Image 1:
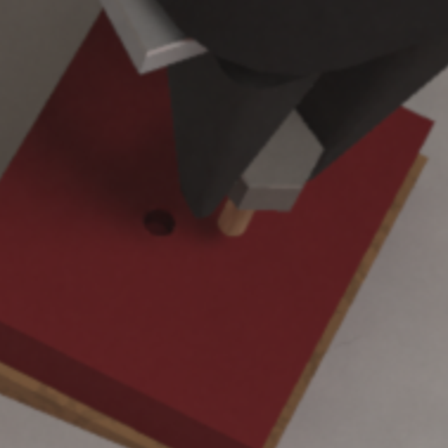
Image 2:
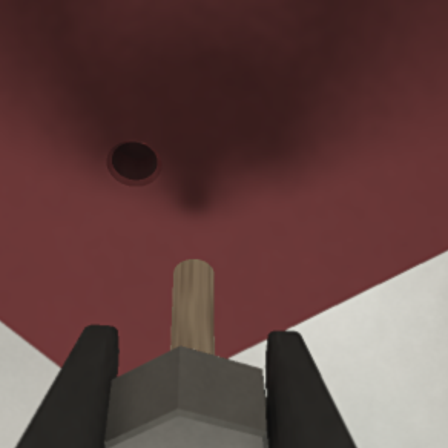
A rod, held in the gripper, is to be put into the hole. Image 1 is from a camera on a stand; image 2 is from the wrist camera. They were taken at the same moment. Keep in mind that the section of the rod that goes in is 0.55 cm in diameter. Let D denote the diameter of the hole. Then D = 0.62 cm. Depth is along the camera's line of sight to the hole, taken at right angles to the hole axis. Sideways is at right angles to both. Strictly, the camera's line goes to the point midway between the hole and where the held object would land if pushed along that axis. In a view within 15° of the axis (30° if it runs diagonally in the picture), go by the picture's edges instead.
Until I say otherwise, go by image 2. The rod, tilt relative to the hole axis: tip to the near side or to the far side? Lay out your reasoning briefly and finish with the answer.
Tip at (193, 274)
20 mm back along its center line: (191, 390)
If it were straight, that would be at (190, 387)
The difference has a component of 3.6 px to the far side
At about 5.5 px/mm, that's 3.6 / 5.5 = 0.7 mm
Its rear end leans asin(0.7 / 20) = 2° that way, so its tip points to the near side
Answer: Near side
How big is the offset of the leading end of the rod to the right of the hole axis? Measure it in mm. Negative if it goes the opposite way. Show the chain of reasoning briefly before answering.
Tip at (193, 274), hole at (134, 164)
Gap along the axis ≈ 10.3 mm
Pushed straight in, it lands at (195, 226)
Its miss has a component of 65.5 px right
Scale that way ≈ 7.17 px/mm
Offset = 65.5 / 7.17 = 9.1 mm
Answer: 9.1
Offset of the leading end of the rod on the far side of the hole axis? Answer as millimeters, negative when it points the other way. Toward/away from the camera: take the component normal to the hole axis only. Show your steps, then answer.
Image 2: tip at (193, 274), hole at (134, 164)
Image 1: tip at (232, 223), hole at (160, 220)
Let g be the gap along the axis, d the offset away from image 2's camera, and s the offset to the right in image 2
s ≈ 9.1 mm
In image 2 it looks 13.4 mm out along the axis: 0.57 g + 0.82 d - 0.06 s = 13.4
In image 1 it looks 4.2 mm out along the axis: 0.53 g - 0.64 d + 0.55 s = 4.2
Solving: g = 10.3 mm, d = 9.8 mm
Answer: 9.8
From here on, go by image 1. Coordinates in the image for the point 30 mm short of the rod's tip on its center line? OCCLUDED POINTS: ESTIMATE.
(271, 147)
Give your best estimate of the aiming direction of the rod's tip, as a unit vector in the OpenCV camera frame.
[-0.07, 0.35, 0.93]
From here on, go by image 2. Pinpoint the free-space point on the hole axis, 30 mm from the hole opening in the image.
(114, 320)
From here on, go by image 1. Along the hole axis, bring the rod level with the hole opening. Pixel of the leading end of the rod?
(220, 249)
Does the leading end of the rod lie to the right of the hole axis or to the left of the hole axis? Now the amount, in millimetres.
Right, 13.4 mm
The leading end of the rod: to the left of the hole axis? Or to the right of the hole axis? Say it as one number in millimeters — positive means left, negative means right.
-13.4
